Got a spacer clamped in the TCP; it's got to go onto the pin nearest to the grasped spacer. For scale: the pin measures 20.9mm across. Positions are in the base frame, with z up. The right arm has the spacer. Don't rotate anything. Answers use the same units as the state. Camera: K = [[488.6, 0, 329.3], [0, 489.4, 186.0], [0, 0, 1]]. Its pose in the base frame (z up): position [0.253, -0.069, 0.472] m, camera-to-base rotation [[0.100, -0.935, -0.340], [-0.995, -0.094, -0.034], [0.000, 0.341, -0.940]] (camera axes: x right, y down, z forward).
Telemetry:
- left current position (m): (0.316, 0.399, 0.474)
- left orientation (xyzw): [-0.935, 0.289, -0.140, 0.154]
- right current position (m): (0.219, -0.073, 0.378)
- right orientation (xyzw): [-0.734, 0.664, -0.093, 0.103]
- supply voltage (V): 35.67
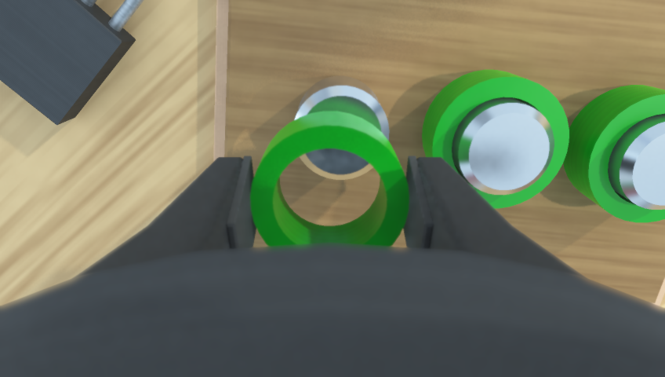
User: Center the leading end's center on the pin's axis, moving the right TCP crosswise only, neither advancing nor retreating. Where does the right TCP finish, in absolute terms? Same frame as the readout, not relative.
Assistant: (0.229, -0.074, 0.378)
